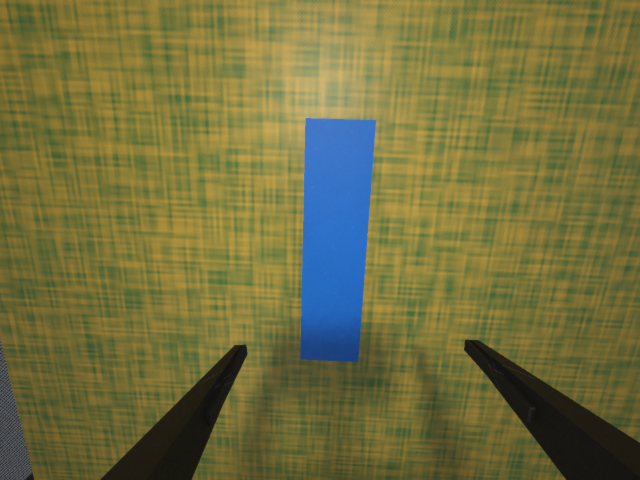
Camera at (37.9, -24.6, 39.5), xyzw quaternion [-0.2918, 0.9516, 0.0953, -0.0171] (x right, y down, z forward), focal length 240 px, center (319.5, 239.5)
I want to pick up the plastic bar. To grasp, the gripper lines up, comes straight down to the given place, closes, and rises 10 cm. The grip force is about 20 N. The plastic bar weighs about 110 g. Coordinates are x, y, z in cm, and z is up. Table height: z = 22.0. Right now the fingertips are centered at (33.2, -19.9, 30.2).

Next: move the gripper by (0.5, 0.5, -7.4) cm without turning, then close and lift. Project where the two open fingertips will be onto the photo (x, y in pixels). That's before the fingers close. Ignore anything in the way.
(270, 286) and (396, 282)

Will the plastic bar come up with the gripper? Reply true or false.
true
